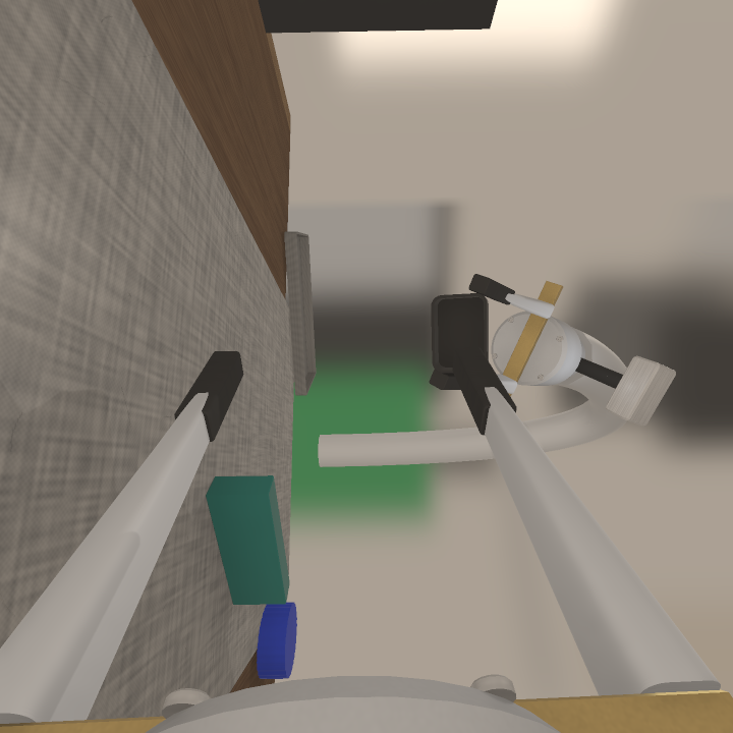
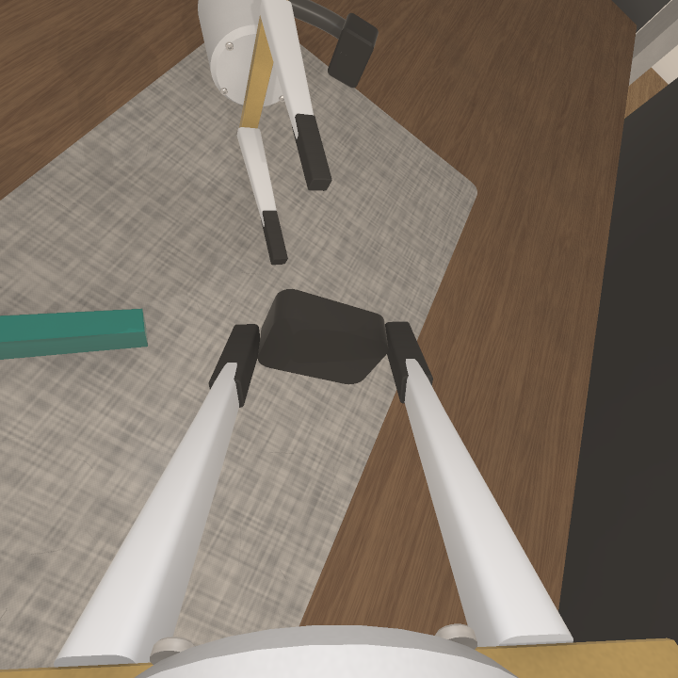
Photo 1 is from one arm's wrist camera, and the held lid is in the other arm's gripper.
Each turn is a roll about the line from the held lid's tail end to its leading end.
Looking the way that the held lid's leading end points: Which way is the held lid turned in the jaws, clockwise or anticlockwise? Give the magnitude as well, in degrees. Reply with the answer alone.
clockwise, 23.7 degrees
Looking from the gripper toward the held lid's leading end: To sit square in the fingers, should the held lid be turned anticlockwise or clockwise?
anticlockwise
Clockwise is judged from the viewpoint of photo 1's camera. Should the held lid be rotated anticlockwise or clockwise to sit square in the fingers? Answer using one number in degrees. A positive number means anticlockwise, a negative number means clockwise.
-23.7
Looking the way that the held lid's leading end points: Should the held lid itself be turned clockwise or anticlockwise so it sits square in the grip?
anticlockwise
